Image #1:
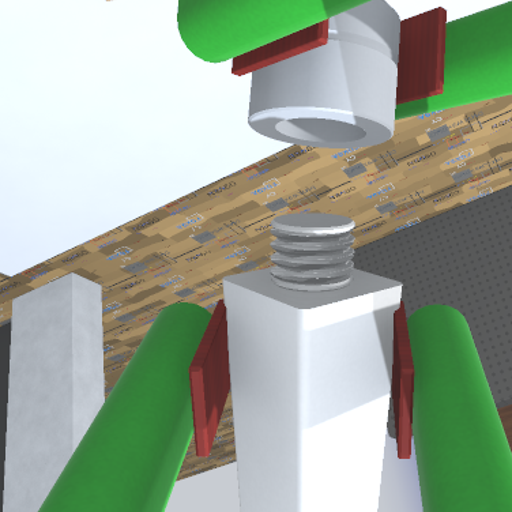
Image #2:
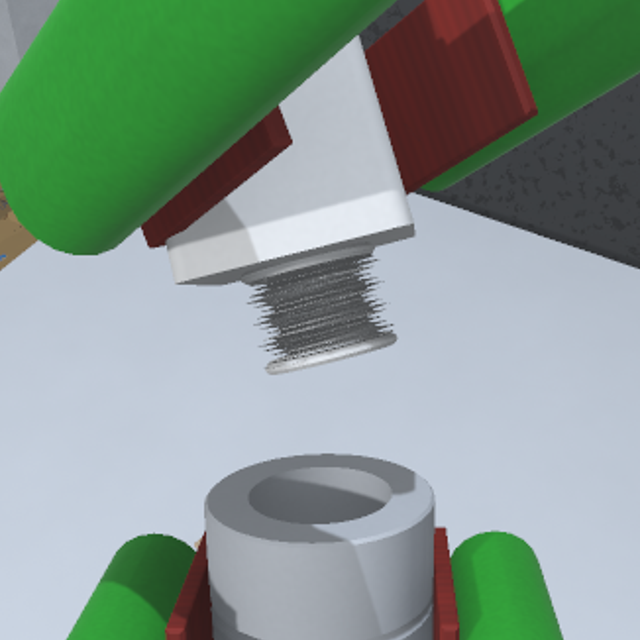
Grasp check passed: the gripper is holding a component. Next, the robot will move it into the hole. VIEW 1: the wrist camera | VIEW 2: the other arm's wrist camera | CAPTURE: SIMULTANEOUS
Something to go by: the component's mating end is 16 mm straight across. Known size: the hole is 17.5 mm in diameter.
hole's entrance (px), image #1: [320, 131]
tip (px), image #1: [313, 219]
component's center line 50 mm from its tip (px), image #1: [309, 467]
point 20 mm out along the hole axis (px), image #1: [312, 234]
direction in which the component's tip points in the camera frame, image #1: [0.03, -0.98, -0.19]
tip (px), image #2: [333, 358]
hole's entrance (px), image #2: [320, 493]
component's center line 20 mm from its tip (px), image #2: [287, 183]
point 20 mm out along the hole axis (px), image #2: [316, 333]
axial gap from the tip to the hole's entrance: 17.6 mm
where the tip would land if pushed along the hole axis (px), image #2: [336, 500]
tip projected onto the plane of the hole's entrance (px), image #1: [320, 126]

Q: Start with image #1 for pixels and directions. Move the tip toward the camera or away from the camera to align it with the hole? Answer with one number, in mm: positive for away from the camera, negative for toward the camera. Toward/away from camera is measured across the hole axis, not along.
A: 2.9

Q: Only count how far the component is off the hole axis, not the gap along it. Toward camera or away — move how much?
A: 2.9 mm away from the camera.

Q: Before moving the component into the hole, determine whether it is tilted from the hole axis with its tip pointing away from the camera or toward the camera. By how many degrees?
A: toward, 18 degrees

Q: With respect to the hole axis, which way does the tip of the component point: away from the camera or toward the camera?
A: toward

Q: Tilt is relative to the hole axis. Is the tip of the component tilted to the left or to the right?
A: The tip is tilted to the left.
